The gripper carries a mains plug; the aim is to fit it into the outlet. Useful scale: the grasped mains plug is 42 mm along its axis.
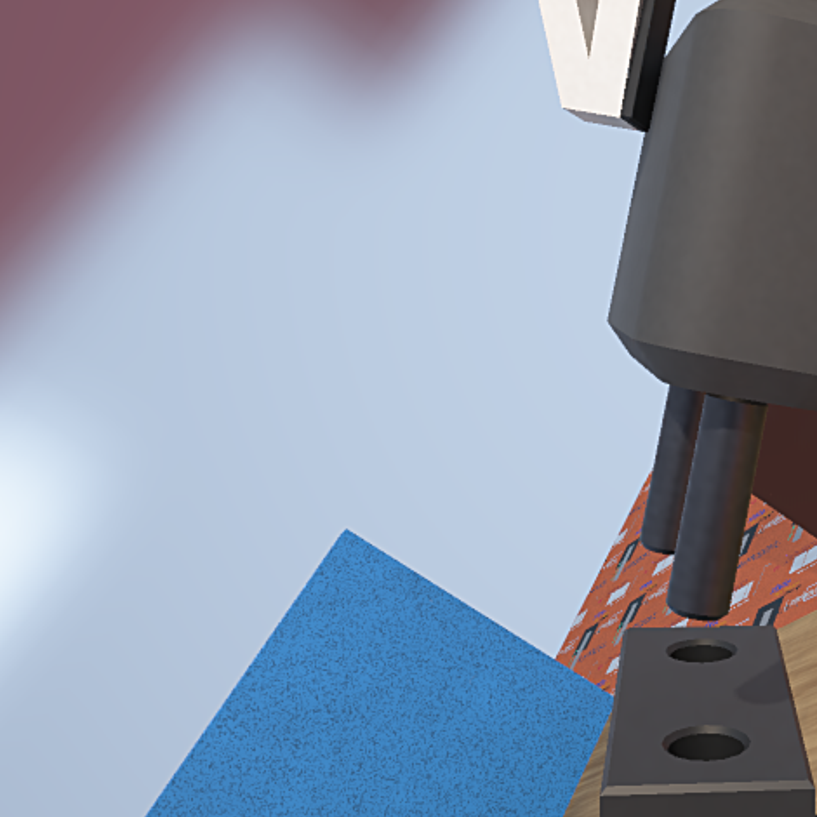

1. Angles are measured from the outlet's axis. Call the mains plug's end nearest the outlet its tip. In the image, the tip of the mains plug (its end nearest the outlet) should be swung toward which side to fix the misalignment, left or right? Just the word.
right

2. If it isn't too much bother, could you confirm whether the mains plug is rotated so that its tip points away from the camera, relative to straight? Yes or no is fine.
No

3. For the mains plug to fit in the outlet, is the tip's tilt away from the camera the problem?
No

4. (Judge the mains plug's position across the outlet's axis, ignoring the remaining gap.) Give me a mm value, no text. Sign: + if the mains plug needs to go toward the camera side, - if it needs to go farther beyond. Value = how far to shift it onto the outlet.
-1.5

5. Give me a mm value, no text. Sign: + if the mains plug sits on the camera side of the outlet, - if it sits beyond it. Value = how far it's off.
1.5

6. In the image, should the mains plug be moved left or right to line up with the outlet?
Right

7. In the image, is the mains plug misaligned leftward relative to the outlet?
Yes

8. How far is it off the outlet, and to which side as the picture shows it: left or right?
2.0 mm to the left
